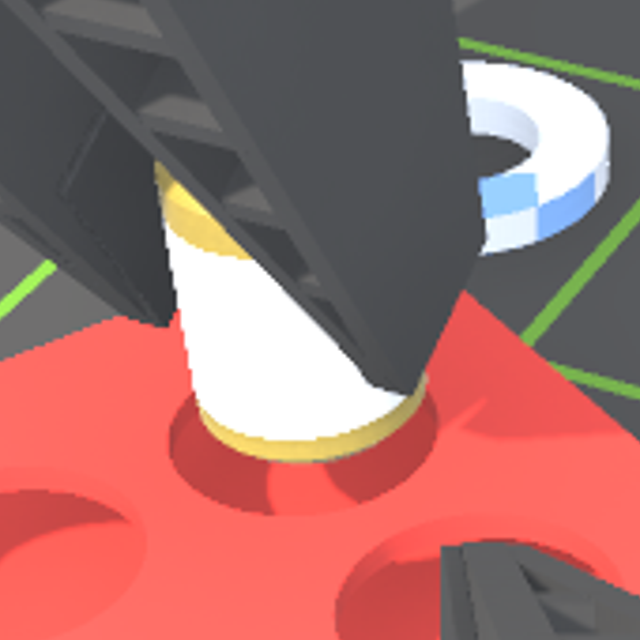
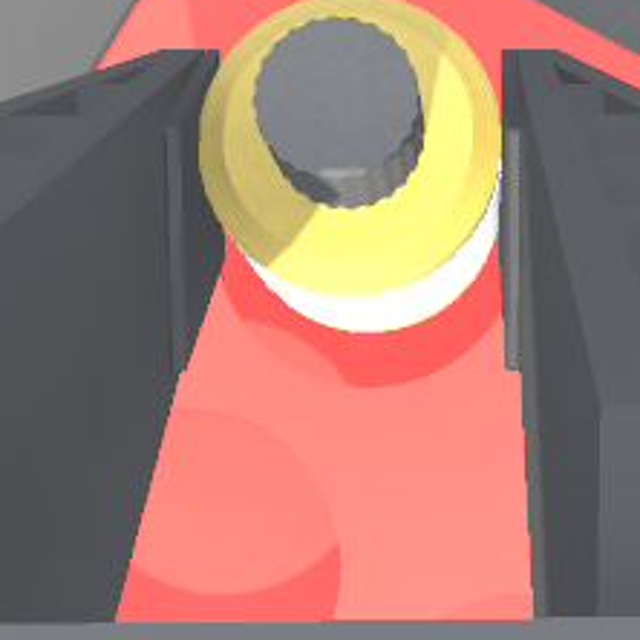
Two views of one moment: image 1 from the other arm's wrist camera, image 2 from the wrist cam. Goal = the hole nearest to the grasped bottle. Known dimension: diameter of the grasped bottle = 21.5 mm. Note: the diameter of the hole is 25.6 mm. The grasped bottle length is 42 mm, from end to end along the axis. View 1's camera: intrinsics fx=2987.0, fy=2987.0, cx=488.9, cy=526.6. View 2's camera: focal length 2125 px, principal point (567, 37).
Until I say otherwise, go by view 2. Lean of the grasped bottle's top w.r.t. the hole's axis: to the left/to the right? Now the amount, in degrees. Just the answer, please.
Left, 2.1°

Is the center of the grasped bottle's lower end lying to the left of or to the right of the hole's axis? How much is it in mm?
0 mm

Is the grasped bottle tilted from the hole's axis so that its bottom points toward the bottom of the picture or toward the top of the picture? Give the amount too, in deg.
Up, 1.0°

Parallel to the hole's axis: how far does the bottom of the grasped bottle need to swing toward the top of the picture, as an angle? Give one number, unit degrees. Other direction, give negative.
-1.0

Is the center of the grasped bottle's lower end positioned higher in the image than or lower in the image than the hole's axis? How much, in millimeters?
Higher, 2 mm

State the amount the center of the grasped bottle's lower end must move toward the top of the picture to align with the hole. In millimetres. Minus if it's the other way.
-2
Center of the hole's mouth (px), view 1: (303, 430)
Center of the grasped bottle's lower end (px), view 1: (315, 406)
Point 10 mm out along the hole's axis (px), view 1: (293, 343)
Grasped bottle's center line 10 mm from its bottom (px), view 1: (301, 320)
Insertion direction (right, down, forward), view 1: [0.05, 0.77, 0.64]
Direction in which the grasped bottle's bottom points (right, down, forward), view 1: [0.09, 0.77, 0.63]
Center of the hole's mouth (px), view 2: (370, 233)
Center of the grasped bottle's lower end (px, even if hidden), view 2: (372, 205)
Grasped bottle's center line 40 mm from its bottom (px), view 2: (338, 103)
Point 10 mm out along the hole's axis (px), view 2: (367, 211)
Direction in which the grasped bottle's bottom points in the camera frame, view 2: [-0.03, 0.24, 0.97]
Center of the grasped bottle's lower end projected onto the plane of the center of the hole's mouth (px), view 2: (372, 208)
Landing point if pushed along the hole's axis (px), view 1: (316, 418)
